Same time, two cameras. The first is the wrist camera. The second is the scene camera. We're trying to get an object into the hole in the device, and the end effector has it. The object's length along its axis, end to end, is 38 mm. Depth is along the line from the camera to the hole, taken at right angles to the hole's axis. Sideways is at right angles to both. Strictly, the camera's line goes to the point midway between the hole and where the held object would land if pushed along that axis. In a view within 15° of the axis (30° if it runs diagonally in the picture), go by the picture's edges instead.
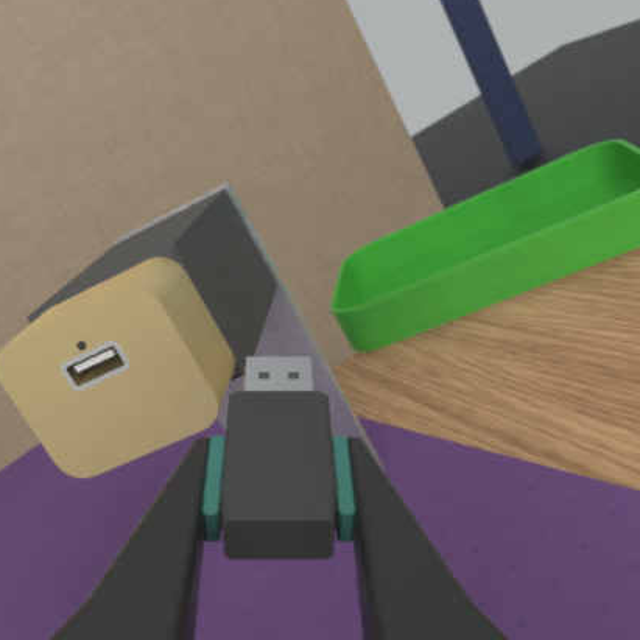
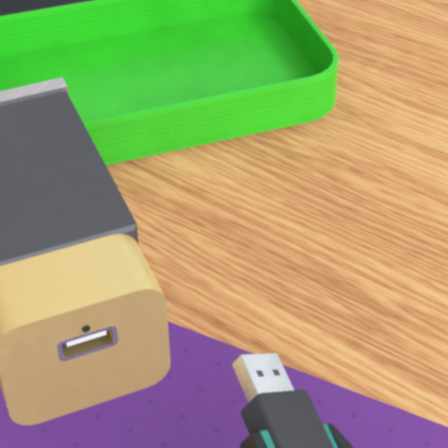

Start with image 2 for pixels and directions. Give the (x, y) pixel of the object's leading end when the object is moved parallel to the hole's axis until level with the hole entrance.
(238, 329)
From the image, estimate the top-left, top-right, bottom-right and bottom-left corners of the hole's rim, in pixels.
(61, 344), (112, 328), (114, 342), (63, 358)
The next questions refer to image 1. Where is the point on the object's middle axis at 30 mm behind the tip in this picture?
(278, 493)
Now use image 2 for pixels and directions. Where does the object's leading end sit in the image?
(254, 358)
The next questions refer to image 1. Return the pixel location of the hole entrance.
(95, 366)
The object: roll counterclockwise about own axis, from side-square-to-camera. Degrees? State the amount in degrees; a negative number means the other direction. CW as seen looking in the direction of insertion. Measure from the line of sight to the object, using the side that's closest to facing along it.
0
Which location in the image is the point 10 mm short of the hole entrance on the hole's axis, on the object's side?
(76, 388)
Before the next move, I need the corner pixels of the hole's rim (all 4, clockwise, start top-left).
(64, 367), (113, 344), (125, 364), (77, 386)
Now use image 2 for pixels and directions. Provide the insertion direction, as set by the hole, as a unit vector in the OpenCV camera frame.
[-0.39, -0.58, 0.71]
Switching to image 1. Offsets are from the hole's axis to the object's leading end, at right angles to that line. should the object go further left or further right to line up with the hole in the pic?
further left
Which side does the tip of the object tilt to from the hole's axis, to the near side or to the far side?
Near side
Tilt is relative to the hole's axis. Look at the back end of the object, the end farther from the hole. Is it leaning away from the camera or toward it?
Away
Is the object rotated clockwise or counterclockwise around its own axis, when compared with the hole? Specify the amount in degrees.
Clockwise, 29°
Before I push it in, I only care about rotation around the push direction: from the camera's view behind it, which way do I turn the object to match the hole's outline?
Counterclockwise
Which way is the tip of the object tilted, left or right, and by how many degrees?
Left, 11 degrees
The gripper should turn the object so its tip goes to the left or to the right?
So the tip goes to the right.
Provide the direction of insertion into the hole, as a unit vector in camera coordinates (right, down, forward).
[0.11, -0.30, 0.95]
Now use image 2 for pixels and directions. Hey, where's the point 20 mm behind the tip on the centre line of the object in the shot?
(286, 429)
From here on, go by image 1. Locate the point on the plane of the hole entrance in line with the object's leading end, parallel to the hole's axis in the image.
(284, 342)
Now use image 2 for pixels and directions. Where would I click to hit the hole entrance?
(88, 343)
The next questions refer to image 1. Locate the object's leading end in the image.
(278, 365)
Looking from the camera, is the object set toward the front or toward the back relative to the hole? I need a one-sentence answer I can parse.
It is set toward the front.
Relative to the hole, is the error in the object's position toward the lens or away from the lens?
Toward the lens
